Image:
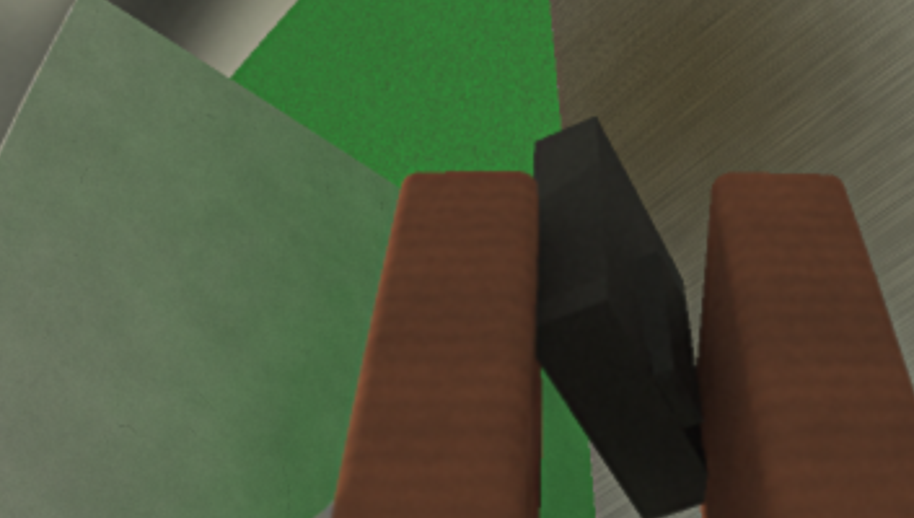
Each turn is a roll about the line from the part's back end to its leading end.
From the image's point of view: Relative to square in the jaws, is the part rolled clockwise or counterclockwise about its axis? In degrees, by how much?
counterclockwise, 26°
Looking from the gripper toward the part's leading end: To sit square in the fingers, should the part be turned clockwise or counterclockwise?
clockwise
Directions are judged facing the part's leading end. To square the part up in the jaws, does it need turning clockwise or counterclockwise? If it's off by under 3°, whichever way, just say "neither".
counterclockwise
